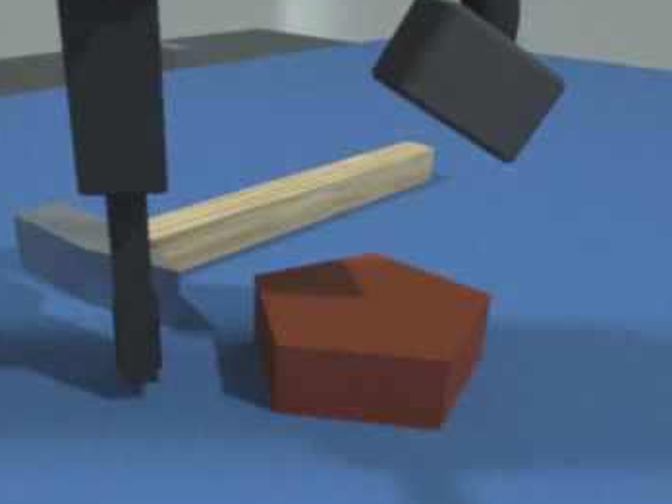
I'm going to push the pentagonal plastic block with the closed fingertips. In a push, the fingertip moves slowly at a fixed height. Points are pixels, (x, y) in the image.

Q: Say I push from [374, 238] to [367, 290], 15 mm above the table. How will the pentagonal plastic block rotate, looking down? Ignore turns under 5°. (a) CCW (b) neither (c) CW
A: b
